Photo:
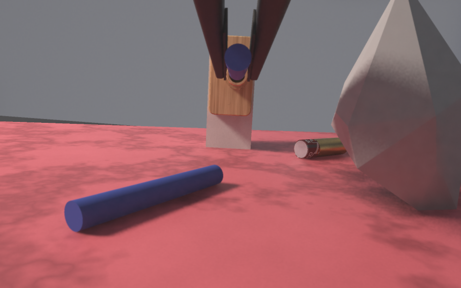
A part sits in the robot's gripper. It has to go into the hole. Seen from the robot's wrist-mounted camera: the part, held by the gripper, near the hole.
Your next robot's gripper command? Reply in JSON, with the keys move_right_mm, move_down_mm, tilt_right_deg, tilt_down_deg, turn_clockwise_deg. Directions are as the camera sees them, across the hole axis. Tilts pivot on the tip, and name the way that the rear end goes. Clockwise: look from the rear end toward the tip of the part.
{"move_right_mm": 0.0, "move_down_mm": 0.0, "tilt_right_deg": 0, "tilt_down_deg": 0, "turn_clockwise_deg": 0}
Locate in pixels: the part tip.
(237, 71)
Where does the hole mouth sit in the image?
(237, 74)
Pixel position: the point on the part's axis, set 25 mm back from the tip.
(237, 68)
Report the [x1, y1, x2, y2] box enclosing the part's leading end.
[228, 63, 245, 80]
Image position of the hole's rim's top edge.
(237, 66)
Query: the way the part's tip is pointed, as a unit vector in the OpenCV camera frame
[0.01, -0.15, 0.99]
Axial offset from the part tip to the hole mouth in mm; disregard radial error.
Hard to tell from nearly end-on: probably 23 to 47 mm. A look from the side would help.
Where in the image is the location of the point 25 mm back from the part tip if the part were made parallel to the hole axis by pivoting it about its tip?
(237, 68)
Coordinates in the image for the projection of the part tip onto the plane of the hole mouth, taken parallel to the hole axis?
(237, 74)
